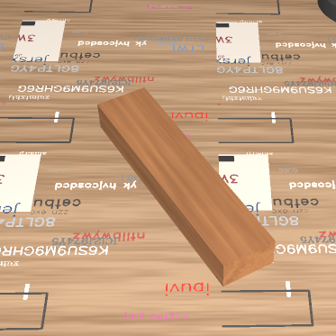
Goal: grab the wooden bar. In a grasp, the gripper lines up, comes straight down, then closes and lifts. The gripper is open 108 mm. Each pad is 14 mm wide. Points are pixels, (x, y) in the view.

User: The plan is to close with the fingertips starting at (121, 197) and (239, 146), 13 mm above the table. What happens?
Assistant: It's held firmly, and lifts cleanly.
